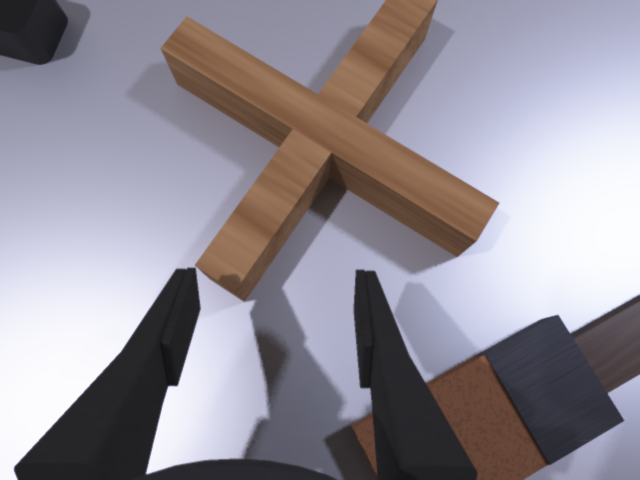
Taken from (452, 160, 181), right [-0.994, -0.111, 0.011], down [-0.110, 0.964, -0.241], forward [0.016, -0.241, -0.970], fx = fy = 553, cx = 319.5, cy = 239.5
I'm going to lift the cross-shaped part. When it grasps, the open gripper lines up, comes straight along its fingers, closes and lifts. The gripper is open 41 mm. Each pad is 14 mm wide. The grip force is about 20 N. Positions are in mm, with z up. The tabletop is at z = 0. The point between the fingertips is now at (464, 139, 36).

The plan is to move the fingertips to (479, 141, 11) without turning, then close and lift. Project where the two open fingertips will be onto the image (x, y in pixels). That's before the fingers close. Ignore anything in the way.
(168, 302) and (301, 304)

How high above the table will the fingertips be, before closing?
11 mm

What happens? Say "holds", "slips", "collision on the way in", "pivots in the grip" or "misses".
slips

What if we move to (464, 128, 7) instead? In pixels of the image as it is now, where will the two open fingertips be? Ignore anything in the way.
(222, 269) and (351, 270)
